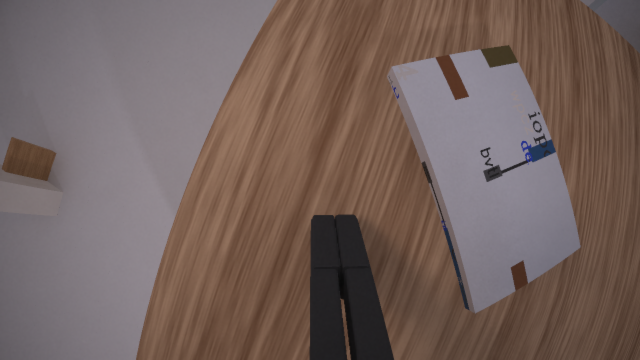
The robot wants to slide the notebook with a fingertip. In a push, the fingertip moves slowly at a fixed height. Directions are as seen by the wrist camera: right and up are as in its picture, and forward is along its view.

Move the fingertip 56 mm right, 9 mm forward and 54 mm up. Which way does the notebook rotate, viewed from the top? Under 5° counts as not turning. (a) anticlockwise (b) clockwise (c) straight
b
